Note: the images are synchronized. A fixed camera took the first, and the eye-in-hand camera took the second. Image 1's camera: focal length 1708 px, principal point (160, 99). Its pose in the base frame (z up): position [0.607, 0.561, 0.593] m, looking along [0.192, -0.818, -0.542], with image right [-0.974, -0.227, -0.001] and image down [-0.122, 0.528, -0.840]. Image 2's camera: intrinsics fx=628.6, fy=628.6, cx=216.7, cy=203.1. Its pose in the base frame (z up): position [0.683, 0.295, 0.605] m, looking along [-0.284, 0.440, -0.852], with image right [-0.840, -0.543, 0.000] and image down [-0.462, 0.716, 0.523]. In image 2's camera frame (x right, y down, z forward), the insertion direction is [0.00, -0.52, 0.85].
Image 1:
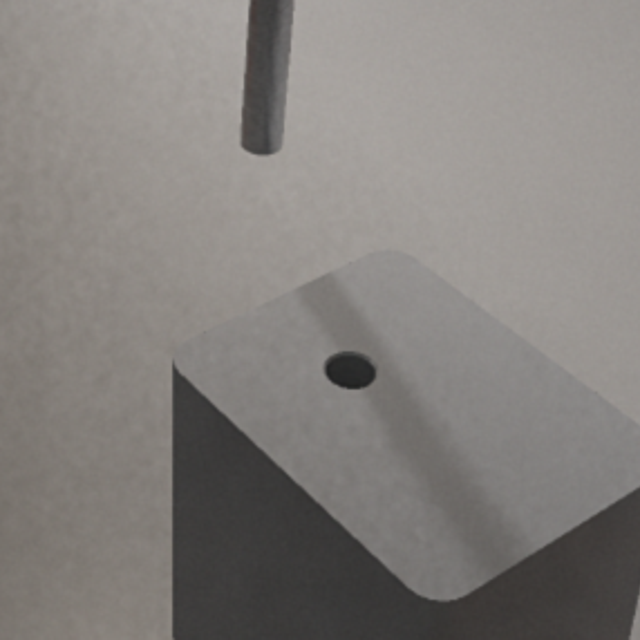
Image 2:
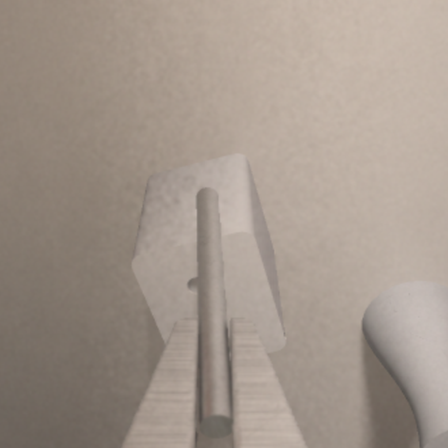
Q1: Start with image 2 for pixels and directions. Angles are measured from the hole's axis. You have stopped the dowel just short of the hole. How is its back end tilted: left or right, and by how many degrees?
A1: Right, 2°
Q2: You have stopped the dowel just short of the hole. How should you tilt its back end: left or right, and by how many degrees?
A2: Left, 2°
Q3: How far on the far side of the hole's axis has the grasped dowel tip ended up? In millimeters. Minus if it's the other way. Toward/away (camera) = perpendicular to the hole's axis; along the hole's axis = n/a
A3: -37.6
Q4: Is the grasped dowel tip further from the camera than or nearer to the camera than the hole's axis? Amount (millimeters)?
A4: nearer, 37.6 mm
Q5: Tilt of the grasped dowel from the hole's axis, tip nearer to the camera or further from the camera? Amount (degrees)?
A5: 0 deg
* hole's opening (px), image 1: (351, 370)
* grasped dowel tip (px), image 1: (261, 143)
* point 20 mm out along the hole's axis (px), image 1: (361, 240)
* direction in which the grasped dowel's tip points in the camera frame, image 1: [-0.03, 0.85, 0.53]
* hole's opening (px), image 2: (197, 285)
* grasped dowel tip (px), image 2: (207, 196)
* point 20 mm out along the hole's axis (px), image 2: (195, 330)
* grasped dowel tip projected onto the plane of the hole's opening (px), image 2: (207, 180)
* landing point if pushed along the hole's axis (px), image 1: (259, 195)
